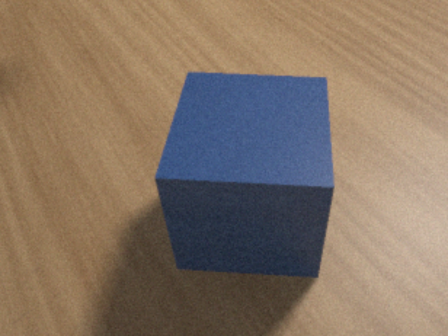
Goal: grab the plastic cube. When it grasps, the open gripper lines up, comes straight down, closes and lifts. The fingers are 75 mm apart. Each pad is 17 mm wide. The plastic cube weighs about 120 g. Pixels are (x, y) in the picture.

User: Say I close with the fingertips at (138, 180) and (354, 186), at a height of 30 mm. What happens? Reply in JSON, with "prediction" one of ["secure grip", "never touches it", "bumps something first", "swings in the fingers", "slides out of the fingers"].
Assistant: {"prediction": "secure grip"}
